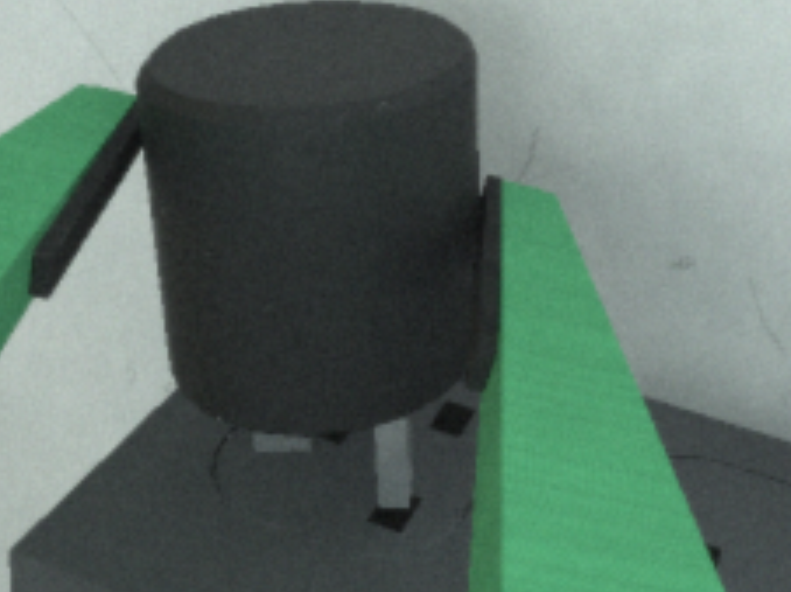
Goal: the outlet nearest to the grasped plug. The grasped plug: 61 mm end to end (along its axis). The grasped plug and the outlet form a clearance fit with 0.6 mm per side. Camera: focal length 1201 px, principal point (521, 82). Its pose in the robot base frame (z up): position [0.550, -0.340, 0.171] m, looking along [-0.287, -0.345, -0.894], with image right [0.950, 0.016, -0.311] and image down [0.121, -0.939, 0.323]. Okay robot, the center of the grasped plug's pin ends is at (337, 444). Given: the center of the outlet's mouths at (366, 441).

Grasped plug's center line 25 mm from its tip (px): (327, 293)
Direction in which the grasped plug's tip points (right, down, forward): [0.00, 0.94, 0.35]
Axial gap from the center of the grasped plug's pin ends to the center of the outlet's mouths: 1.7 mm
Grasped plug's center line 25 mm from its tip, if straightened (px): (351, 298)
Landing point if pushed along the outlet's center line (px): (336, 454)

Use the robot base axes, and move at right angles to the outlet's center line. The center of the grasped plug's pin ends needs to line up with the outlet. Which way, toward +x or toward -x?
+x

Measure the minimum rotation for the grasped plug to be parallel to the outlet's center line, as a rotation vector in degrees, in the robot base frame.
[-1, 0, -8]

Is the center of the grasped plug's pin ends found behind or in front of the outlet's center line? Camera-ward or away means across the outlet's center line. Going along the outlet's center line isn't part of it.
In front

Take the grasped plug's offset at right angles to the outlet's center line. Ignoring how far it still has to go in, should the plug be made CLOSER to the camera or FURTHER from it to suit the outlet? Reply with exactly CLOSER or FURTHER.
FURTHER

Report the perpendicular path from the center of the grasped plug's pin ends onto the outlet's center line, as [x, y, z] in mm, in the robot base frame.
[2.7, -0.3, -4.6]

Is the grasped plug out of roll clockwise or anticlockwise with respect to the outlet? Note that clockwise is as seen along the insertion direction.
Anticlockwise

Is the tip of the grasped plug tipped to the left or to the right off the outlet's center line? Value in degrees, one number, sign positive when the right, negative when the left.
8

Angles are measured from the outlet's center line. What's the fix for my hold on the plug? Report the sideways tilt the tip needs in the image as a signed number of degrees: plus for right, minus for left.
-8°

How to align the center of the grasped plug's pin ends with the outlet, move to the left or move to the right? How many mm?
4.2 mm right

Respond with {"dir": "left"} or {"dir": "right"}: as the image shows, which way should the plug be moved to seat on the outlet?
{"dir": "right"}
